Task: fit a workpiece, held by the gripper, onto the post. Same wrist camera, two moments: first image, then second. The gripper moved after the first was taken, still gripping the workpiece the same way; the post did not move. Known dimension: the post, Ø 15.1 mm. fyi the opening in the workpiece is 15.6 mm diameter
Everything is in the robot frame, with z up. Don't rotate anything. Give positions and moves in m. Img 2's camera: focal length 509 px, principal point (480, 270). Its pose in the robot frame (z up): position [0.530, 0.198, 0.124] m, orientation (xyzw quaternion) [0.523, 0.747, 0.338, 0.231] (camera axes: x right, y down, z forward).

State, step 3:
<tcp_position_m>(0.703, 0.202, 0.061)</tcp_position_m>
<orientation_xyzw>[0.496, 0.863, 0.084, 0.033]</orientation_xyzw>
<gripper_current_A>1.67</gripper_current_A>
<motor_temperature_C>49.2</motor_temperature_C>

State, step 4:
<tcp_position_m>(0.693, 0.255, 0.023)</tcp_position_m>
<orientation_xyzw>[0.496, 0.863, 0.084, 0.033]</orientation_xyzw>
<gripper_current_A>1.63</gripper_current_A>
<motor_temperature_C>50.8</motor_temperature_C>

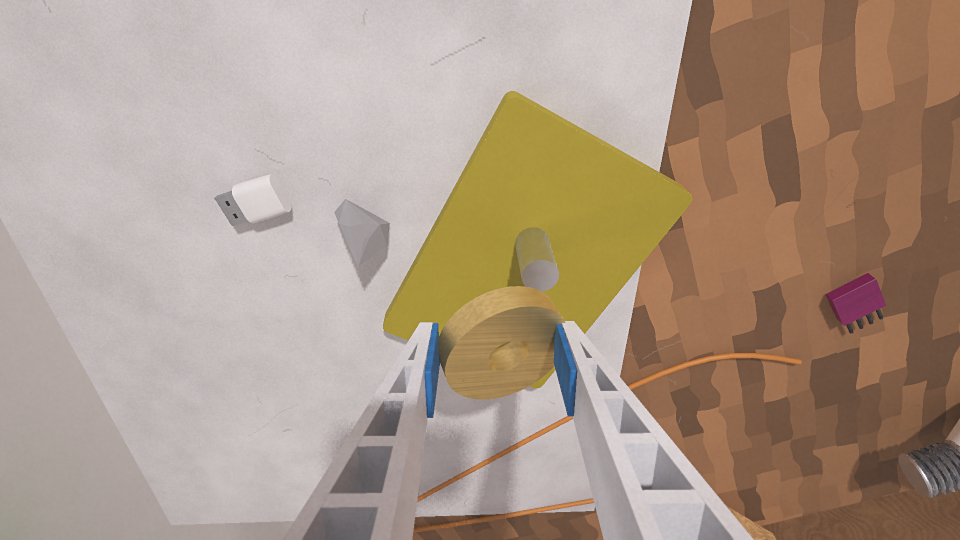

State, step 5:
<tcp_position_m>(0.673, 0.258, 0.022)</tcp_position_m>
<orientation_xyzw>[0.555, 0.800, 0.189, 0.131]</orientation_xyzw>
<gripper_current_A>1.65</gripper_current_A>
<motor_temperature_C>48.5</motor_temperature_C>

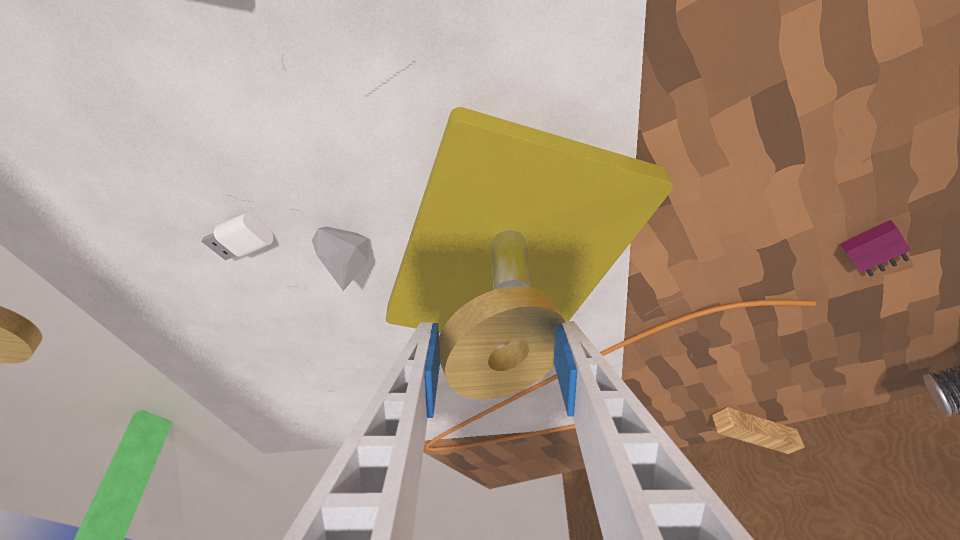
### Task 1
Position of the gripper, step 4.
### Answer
(0.693, 0.255, 0.023)
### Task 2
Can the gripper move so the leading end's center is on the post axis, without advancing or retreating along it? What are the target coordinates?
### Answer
(0.674, 0.265, 0.022)
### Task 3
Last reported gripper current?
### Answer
1.65 A
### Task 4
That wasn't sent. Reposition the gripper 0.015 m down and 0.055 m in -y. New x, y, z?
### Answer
(0.673, 0.203, 0.007)
